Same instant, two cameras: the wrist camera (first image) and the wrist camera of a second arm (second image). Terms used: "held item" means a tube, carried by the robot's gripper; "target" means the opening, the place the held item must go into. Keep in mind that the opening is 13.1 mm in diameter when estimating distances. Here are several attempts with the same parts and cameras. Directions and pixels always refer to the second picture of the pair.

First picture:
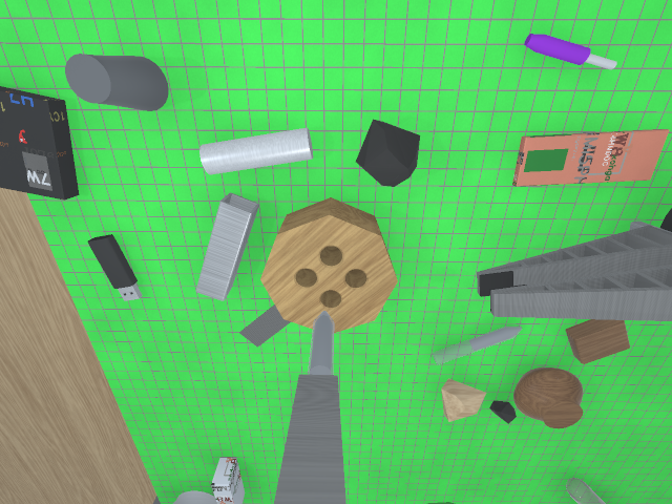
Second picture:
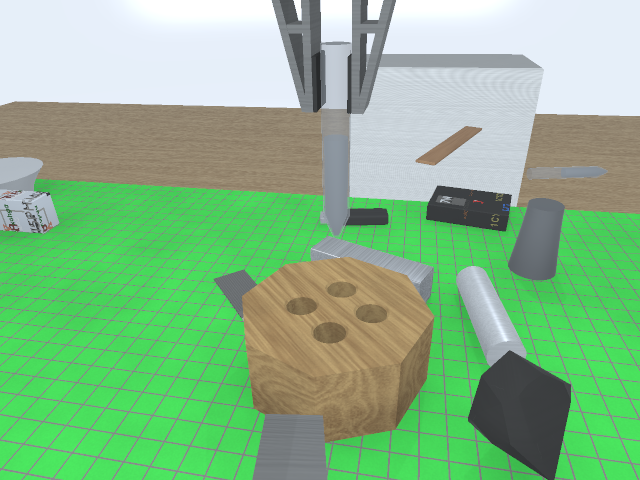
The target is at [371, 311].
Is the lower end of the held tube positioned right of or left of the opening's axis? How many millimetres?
left, 15 mm
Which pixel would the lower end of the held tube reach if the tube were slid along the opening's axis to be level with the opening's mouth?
[336, 304]

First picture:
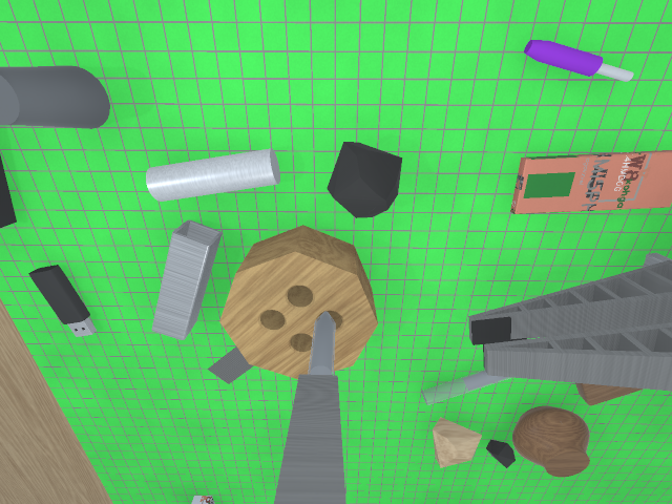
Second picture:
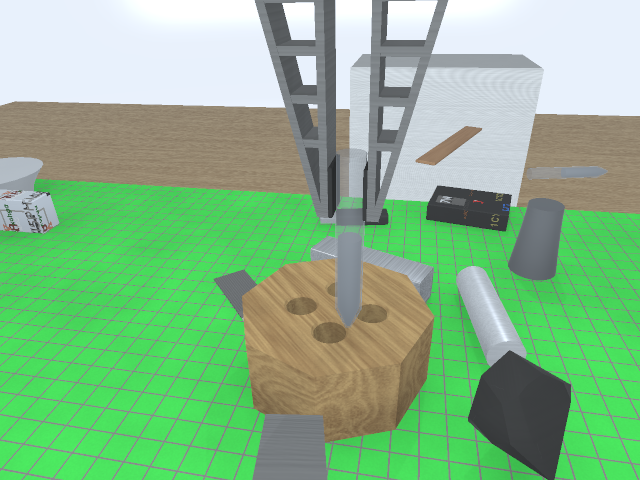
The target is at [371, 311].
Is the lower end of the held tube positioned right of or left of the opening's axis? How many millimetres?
left, 9 mm
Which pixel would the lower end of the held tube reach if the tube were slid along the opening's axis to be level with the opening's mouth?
[347, 329]

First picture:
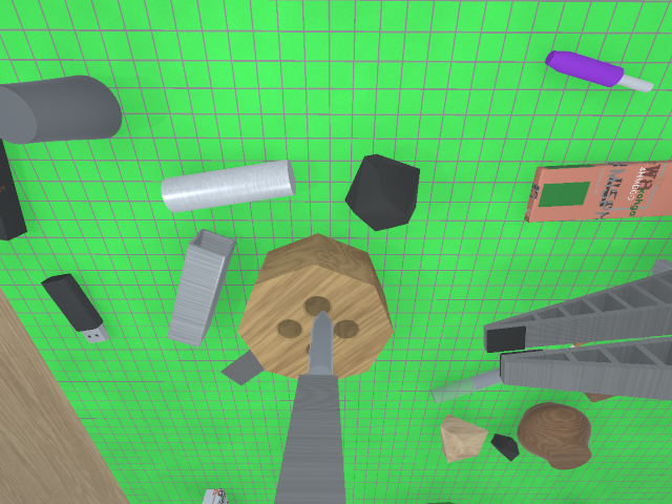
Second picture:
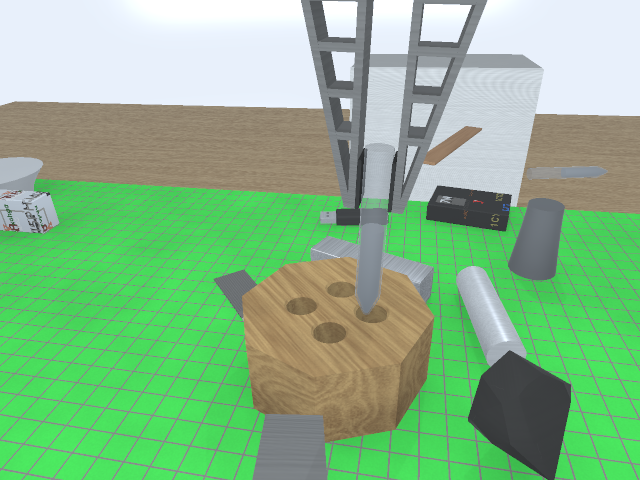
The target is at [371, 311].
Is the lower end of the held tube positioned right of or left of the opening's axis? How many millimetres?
left, 2 mm
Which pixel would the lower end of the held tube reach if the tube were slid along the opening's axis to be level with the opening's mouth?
[365, 315]
